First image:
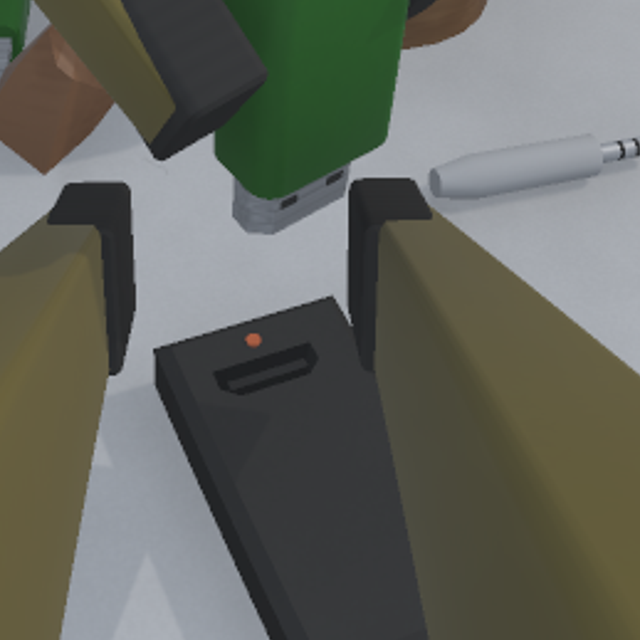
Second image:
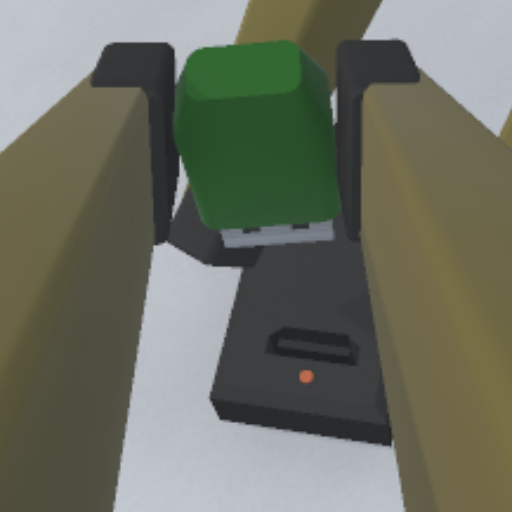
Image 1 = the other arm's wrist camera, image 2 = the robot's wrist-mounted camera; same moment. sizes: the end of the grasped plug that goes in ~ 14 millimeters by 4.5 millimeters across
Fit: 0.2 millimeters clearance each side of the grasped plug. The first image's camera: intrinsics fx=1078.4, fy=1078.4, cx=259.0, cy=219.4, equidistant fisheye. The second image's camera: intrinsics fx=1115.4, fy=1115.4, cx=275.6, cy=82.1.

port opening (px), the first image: (268, 370)
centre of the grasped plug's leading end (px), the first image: (296, 204)
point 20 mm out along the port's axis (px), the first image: (281, 275)
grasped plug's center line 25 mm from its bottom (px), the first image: (312, 23)
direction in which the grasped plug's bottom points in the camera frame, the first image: [-0.03, 0.66, 0.75]
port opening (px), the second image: (313, 345)
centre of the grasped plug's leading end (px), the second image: (279, 229)
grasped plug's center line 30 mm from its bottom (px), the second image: (247, 89)
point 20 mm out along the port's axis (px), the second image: (294, 283)
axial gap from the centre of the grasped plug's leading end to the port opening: 33 mm
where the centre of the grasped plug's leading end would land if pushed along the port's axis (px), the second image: (312, 340)
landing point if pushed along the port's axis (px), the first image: (273, 374)
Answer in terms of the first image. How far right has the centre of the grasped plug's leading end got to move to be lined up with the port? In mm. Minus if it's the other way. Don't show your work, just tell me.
-1
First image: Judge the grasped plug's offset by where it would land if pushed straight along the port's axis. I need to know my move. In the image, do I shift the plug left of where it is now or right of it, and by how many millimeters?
Left of it, 1 mm
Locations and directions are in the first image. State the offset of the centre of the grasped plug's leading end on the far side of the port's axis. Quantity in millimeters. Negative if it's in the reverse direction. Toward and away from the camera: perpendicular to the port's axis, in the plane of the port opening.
-1
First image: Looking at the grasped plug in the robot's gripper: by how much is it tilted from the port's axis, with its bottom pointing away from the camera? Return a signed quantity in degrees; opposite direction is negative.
1
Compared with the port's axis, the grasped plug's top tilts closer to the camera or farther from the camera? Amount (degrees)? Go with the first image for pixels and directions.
closer, 1 degree
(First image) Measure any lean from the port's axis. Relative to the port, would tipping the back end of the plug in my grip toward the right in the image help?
Yes
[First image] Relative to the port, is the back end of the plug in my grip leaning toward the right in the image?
No
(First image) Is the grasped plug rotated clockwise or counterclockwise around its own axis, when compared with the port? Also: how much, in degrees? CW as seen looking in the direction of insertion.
counterclockwise, 13 degrees
